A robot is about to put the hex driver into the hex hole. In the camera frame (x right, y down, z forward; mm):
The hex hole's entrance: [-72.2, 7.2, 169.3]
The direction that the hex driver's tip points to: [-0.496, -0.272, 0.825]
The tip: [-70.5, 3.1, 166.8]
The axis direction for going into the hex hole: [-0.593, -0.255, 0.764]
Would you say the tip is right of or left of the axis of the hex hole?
Right

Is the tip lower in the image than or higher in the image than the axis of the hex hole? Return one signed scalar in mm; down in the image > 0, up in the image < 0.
-4.7

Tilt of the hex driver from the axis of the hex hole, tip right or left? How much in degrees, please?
Right, 7°
